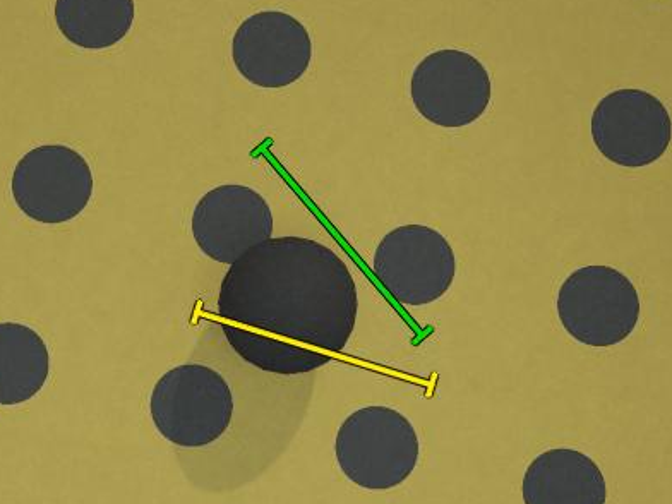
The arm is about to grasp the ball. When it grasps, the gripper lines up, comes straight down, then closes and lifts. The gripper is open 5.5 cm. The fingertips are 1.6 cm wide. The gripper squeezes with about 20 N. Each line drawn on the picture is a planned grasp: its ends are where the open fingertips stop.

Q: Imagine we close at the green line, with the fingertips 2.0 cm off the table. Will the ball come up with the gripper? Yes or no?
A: No
